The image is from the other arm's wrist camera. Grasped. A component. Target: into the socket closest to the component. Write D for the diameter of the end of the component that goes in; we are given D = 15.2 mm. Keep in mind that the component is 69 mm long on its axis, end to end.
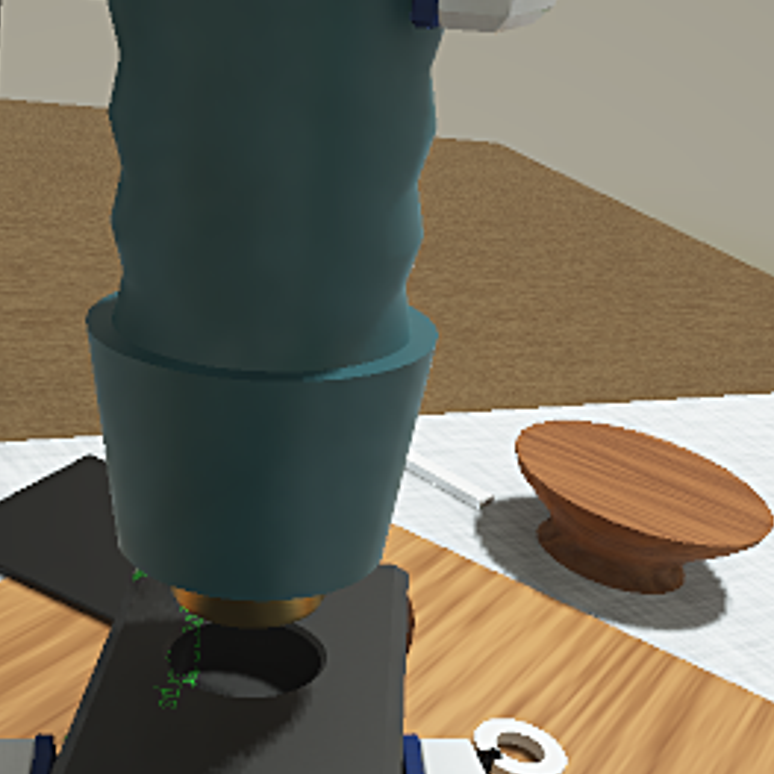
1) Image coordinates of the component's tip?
x=248, y=591

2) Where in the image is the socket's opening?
x=244, y=653

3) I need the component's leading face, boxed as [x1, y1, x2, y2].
[174, 558, 321, 628]

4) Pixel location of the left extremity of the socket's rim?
x=168, y=649

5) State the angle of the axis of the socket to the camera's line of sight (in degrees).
59

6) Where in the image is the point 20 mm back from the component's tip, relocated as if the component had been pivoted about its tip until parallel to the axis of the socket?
x=257, y=385

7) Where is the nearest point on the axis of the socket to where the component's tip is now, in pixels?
x=247, y=591

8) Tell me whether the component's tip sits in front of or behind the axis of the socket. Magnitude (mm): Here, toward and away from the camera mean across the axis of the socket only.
0.0 mm
